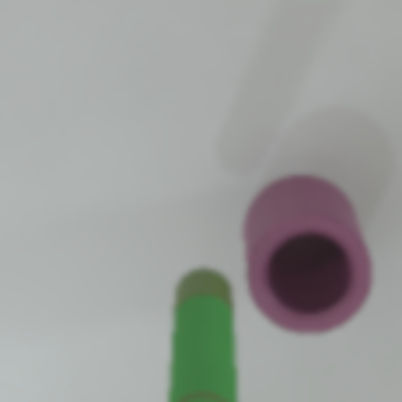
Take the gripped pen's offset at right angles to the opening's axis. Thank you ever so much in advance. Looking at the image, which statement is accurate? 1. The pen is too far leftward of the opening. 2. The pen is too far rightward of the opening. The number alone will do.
1
